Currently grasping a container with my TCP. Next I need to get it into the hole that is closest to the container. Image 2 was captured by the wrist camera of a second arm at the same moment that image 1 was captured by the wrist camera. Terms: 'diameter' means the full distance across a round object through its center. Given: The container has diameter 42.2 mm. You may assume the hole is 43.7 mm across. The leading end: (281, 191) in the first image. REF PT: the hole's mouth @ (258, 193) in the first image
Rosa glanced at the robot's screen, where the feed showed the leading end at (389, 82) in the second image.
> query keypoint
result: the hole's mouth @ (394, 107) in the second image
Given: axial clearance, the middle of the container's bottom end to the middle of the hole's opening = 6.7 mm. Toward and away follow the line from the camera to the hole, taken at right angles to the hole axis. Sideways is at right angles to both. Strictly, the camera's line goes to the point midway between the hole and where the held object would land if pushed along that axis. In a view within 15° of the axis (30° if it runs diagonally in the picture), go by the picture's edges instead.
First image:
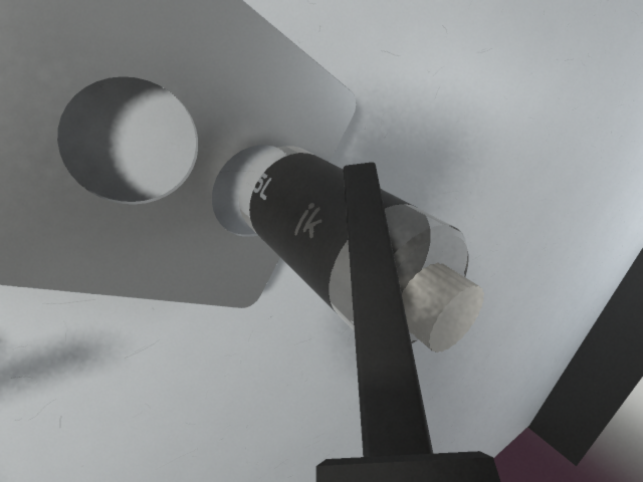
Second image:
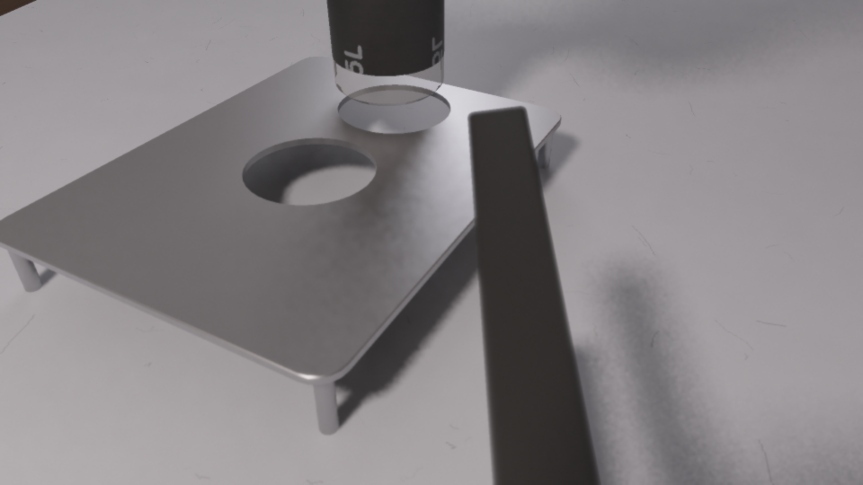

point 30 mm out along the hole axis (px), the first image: (294, 220)
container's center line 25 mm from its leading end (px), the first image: (311, 213)
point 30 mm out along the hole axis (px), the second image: (392, 30)
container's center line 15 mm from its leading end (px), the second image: (388, 46)
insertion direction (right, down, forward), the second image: [-0.01, 0.81, 0.59]
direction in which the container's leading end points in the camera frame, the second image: [0.00, 0.78, 0.63]
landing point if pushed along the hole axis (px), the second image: (390, 98)
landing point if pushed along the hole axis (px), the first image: (273, 186)
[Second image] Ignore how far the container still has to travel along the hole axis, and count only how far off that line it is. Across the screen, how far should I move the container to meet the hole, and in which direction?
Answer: 1.6 mm to the right
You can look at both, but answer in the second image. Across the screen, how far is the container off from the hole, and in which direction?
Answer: 1.6 mm to the left
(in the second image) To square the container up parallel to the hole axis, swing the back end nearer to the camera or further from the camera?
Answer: further
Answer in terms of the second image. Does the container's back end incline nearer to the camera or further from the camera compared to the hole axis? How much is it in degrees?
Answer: 3 degrees nearer
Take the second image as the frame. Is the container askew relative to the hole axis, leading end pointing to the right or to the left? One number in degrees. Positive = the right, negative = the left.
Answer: 1
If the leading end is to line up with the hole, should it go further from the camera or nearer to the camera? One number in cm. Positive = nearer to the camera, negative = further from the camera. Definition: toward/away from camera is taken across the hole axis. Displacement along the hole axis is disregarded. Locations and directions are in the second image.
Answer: 0.79
